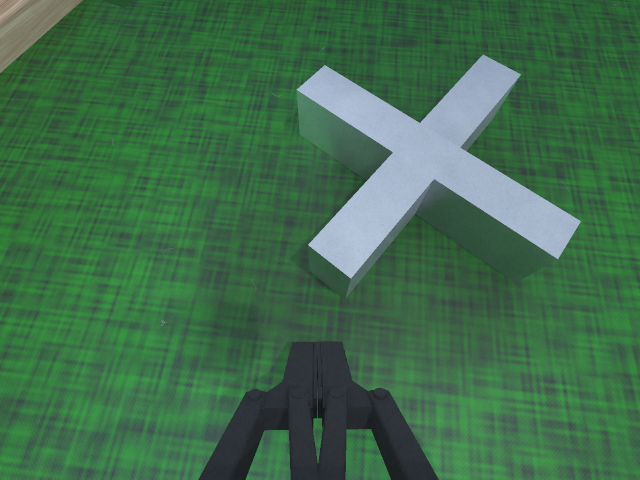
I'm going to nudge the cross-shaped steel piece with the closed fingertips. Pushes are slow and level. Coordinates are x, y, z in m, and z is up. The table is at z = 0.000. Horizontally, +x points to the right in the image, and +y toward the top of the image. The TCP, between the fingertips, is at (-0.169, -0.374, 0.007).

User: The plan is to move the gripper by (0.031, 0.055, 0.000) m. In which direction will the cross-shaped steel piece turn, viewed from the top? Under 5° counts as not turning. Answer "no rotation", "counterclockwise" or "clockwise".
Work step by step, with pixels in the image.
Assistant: The push goes from (317, 350) to (378, 238).
In the image, it goes mostly up.
The center of mass is at (417, 170). Projected to the push's height, it's at (412, 181).
The push's line passes through the center of mass.
Pushing up, through the center of mass, slides it with almost no turn.
Answer: no rotation

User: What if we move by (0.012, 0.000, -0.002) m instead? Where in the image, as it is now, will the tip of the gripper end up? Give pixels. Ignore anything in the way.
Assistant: (343, 351)

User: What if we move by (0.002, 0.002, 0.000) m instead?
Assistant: (321, 344)

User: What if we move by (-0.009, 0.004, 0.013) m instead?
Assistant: (296, 337)

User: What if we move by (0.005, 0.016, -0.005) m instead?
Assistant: (327, 317)
